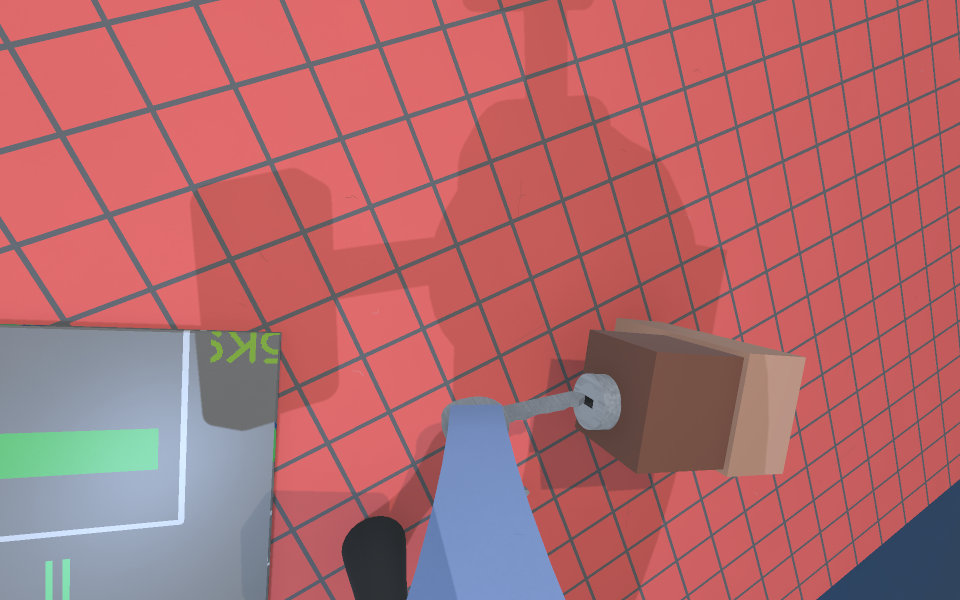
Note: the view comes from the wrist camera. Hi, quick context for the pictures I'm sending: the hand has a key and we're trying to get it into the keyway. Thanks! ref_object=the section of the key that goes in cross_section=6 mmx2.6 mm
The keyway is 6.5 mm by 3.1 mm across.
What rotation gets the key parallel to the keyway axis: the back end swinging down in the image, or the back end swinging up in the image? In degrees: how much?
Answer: 11.9° up

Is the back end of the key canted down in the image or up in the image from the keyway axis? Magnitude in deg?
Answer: 11.9° down

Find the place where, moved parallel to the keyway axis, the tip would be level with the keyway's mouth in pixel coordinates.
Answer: (590, 397)

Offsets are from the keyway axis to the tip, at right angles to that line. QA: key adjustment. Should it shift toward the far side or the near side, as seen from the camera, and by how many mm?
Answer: Far side, 2 mm

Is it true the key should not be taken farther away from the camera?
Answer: No

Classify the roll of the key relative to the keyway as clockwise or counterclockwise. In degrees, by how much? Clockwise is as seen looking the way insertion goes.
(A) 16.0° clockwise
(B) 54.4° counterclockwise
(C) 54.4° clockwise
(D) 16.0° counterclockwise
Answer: A

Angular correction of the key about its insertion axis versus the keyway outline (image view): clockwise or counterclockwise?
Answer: counterclockwise

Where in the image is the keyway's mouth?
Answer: (587, 401)

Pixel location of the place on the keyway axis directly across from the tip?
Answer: (580, 401)

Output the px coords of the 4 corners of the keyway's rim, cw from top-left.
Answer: (583, 393), (593, 400), (592, 409), (581, 402)

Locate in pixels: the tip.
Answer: (583, 397)

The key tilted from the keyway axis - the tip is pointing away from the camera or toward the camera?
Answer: toward

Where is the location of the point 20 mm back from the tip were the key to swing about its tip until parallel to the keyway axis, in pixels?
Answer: (529, 396)

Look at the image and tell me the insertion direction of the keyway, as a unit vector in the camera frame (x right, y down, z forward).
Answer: [0.94, 0.09, 0.34]

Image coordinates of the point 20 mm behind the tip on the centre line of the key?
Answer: (528, 410)

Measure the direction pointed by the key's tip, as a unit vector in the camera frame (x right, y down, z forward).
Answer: [0.94, -0.13, 0.30]

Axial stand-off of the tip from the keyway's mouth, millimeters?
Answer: 3 mm
